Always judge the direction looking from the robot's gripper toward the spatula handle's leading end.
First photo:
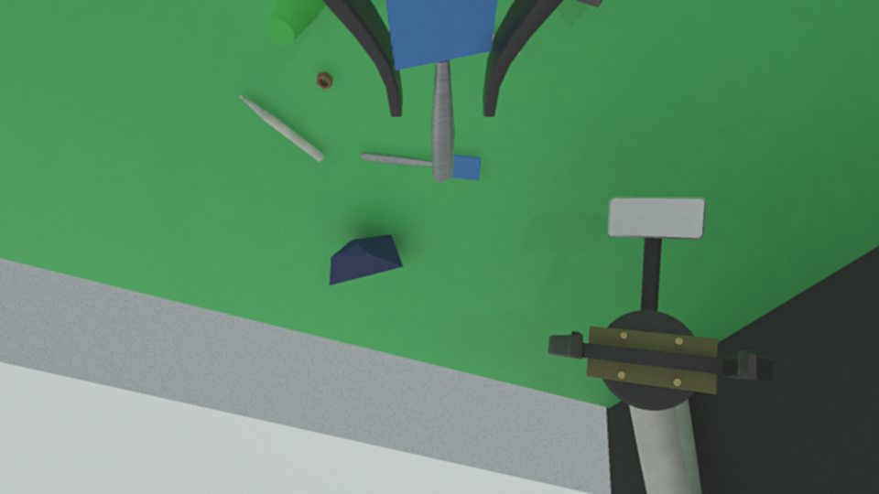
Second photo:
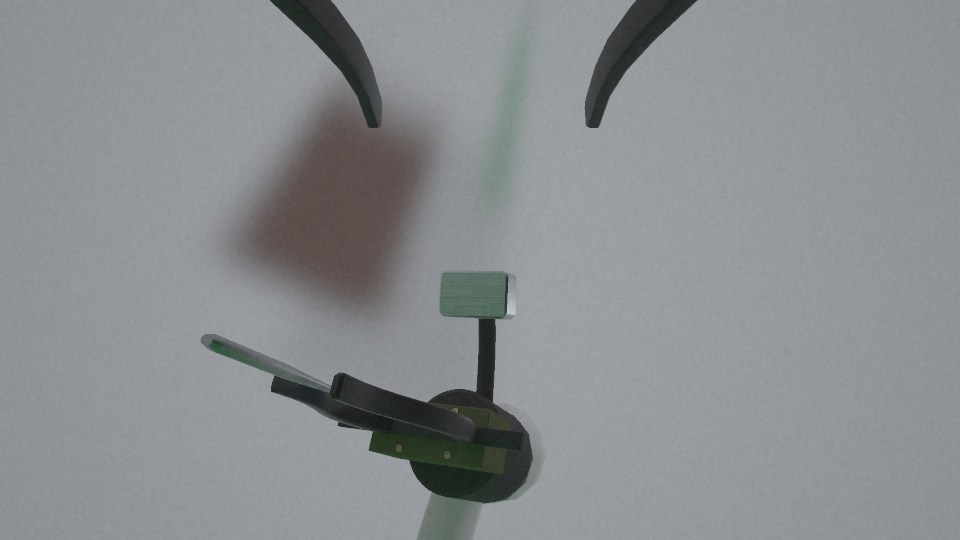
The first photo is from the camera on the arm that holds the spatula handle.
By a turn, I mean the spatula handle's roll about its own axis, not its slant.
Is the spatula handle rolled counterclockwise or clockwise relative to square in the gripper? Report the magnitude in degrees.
Counterclockwise, 14 deg
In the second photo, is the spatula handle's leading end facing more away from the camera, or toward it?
Toward
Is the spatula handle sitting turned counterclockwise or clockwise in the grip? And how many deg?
Counterclockwise, 14 deg
